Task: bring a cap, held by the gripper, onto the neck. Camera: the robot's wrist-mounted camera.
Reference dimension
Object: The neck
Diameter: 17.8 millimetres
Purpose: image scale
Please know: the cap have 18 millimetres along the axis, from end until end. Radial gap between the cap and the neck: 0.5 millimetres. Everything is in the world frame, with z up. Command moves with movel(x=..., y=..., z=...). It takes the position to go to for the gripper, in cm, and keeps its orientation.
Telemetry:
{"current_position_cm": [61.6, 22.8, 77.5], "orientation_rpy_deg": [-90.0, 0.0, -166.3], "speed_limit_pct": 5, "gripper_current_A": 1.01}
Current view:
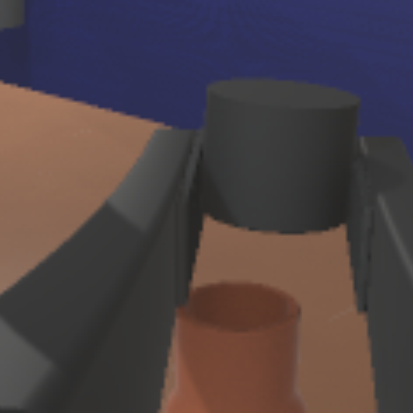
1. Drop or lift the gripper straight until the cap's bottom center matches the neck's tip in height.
movel(x=61.6, y=22.8, z=76.4)
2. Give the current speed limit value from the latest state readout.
5%
